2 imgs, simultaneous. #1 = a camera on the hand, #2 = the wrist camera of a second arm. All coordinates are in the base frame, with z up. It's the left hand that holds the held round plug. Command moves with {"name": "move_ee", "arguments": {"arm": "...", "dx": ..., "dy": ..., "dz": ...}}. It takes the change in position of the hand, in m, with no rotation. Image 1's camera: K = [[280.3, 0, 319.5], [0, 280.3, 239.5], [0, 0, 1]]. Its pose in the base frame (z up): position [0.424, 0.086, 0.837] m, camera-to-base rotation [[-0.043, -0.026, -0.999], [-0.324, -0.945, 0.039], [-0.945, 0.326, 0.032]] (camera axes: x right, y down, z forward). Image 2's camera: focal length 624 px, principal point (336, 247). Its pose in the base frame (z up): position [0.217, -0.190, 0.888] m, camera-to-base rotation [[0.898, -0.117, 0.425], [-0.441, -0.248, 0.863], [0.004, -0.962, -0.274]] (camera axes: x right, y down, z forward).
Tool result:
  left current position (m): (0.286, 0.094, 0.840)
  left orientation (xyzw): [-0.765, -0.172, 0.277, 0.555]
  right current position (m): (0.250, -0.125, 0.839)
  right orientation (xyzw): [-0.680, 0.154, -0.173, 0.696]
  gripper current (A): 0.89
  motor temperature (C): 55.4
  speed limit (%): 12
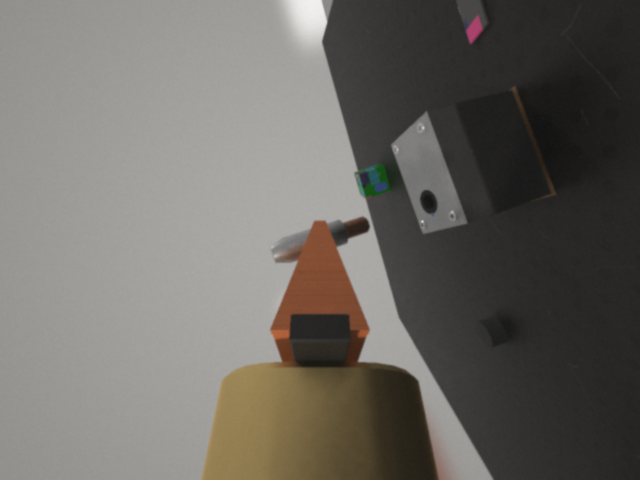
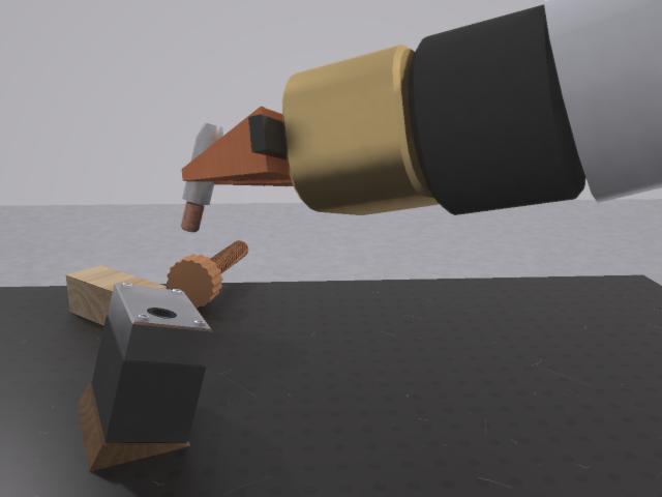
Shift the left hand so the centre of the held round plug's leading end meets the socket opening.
{"name": "move_ee", "arguments": {"arm": "left", "dx": -0.015, "dy": 0.001, "dz": -0.039}}
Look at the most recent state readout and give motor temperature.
55.4 C
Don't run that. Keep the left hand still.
{"name": "move_ee", "arguments": {"arm": "left", "dx": 0.000, "dy": 0.000, "dz": 0.000}}
